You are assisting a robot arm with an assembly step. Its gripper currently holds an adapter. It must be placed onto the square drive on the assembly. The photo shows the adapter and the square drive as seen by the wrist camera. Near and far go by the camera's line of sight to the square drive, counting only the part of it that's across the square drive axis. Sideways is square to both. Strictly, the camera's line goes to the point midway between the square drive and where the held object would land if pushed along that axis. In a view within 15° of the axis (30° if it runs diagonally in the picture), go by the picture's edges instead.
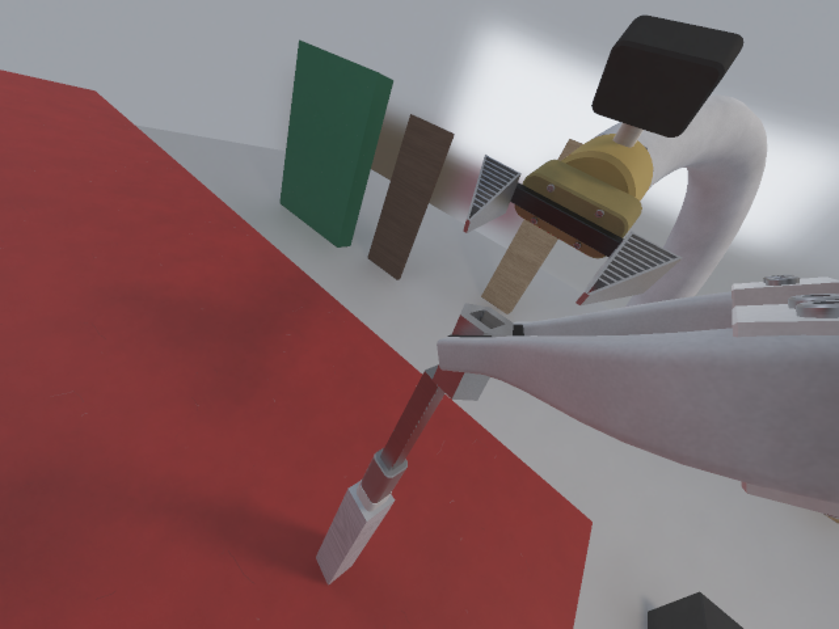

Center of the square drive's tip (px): (439, 375)
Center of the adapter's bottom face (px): (456, 382)
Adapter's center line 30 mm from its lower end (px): (486, 320)
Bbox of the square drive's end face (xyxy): [424, 364, 454, 386]
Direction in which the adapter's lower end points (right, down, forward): [-0.29, 0.83, 0.47]
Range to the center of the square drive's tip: 13.0 cm
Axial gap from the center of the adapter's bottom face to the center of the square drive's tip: 0.36 cm
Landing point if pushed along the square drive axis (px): (453, 388)
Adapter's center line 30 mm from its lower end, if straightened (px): (492, 325)
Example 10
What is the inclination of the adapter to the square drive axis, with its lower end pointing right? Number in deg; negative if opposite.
5
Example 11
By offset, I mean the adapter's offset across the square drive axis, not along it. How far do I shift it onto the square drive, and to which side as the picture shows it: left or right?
7.6 mm to the left
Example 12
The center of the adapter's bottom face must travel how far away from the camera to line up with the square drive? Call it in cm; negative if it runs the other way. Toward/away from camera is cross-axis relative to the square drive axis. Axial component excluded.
0.26
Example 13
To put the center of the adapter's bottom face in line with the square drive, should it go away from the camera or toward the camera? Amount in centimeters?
Away, 0.26 cm
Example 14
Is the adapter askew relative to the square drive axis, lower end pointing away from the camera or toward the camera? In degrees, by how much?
Toward, 2 degrees
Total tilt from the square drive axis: 5 degrees
